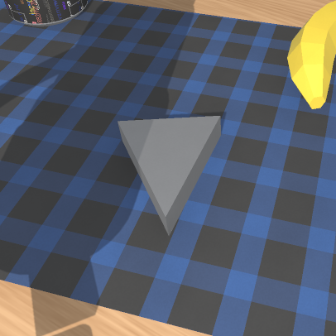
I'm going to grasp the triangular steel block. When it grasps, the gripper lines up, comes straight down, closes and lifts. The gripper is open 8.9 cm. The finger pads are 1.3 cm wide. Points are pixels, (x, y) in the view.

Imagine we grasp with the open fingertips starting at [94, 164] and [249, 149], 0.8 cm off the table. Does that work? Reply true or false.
true
